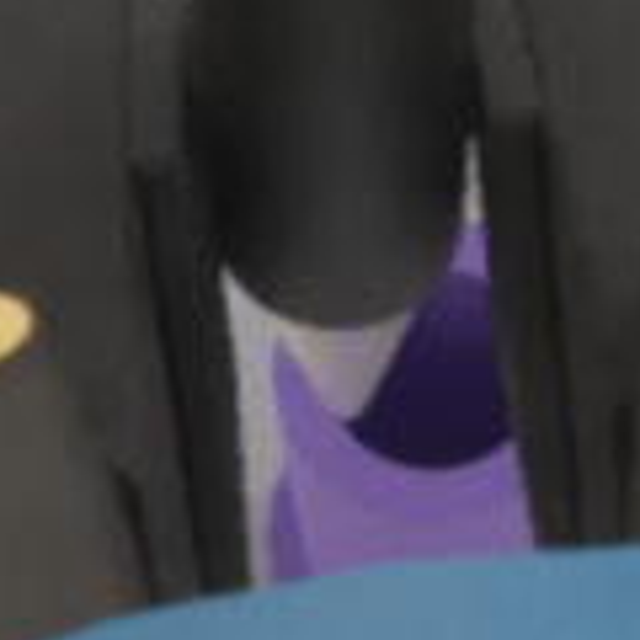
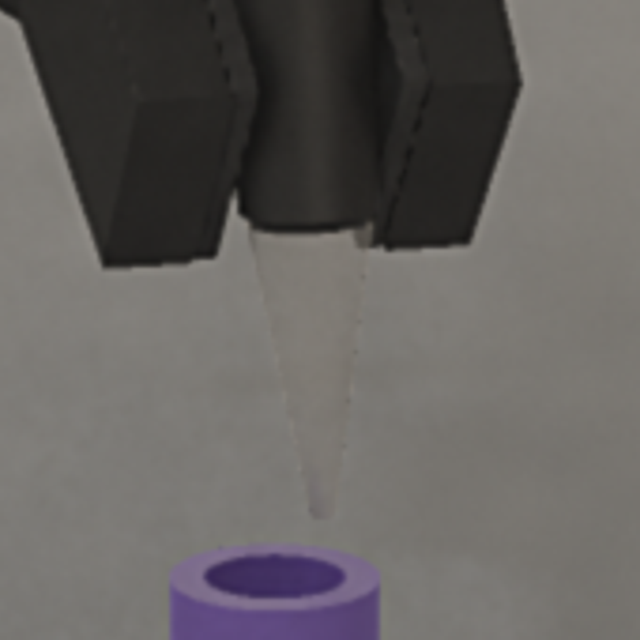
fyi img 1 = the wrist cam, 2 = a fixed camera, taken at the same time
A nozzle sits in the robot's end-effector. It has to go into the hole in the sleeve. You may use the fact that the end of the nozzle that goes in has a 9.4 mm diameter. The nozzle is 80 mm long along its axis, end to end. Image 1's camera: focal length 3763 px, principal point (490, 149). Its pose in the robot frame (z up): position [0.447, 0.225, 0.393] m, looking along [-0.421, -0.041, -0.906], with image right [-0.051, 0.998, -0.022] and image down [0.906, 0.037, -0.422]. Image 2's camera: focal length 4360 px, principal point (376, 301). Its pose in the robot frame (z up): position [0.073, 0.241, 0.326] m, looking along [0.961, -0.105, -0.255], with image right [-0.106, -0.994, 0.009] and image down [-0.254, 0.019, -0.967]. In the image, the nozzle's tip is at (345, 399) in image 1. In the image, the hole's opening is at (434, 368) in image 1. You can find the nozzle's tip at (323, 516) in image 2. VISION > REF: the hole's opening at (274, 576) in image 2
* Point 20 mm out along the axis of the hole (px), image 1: (417, 198)
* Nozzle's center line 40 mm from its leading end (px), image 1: (332, 45)
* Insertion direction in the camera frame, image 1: [0.02, 0.42, 0.91]
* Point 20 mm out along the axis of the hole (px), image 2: (275, 316)
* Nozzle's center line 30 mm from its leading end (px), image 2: (305, 122)
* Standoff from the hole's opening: 3.6 mm
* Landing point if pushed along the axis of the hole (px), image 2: (322, 561)
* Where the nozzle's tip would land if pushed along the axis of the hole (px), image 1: (349, 426)

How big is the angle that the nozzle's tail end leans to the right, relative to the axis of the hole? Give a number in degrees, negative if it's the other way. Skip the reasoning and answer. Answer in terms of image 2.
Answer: -3

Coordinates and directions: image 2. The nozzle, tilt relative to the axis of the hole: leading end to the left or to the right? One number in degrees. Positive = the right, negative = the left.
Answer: +3

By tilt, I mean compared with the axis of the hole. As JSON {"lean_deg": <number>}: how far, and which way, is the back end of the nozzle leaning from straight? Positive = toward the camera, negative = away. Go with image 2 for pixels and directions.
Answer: {"lean_deg": -2}

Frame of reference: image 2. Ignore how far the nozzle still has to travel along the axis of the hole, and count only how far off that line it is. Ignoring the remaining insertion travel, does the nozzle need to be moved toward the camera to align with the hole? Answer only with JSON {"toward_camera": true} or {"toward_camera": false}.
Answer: {"toward_camera": true}

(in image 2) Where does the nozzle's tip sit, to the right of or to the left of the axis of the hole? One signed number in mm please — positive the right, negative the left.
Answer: +3.6

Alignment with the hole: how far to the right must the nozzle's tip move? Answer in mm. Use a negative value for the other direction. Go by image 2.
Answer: -3.6

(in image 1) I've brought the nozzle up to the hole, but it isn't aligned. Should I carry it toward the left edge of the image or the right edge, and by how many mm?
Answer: The right edge, 4.4 mm

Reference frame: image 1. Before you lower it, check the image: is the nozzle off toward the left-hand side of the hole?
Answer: Yes
